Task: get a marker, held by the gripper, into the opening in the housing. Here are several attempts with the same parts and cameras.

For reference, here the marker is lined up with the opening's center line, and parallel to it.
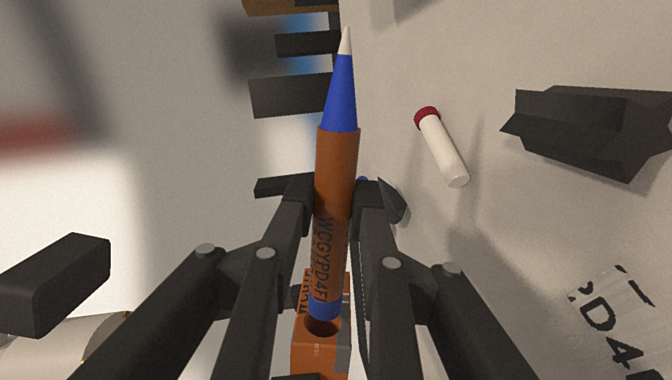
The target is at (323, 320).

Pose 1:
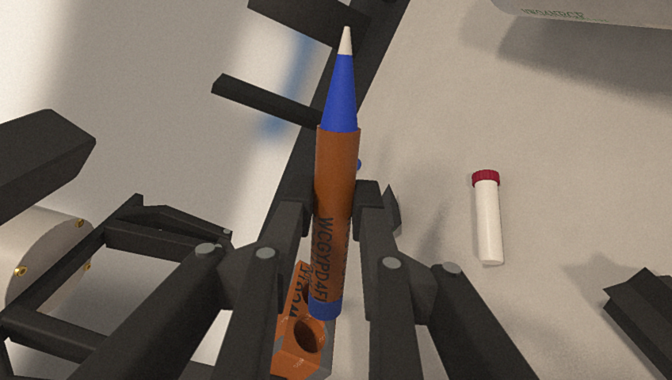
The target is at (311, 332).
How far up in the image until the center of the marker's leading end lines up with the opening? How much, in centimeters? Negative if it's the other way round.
-0.42
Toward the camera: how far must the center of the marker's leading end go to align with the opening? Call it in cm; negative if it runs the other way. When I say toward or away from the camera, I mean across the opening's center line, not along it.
0.65
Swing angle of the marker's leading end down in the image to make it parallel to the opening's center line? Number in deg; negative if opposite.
-29.7
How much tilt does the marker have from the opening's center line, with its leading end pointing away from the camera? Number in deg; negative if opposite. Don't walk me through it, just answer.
9.2
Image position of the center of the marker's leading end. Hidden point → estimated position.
(324, 309)
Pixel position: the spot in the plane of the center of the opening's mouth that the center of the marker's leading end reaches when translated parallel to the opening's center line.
(313, 319)
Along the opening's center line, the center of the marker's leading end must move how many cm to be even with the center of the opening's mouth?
1.07 cm

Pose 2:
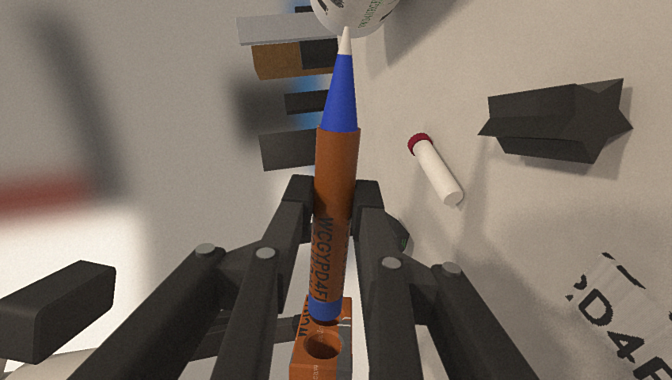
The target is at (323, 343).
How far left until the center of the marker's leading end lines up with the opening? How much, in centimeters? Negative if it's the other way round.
-0.03
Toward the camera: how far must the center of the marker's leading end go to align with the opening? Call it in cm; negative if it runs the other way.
0.55
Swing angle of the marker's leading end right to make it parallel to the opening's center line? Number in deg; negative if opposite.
1.7
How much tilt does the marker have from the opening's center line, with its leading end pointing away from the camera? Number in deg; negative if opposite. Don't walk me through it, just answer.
9.4
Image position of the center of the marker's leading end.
(324, 309)
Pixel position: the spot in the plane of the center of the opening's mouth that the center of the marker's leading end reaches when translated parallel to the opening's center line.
(323, 335)
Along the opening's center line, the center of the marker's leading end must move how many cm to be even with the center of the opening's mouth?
1.56 cm

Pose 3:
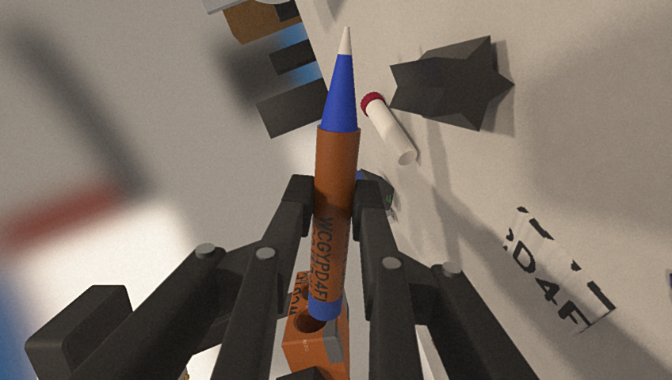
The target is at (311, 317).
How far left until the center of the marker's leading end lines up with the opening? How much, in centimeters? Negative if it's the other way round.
0.76
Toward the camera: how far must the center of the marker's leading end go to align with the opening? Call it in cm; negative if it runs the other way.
-1.02
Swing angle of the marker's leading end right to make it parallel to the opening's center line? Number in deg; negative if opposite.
14.8
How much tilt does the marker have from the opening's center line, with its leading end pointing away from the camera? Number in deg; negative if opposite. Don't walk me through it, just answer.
4.2
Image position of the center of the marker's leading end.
(324, 309)
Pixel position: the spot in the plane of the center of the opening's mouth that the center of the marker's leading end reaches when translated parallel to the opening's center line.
(329, 326)
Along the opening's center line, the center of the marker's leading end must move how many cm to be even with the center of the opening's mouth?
1.24 cm
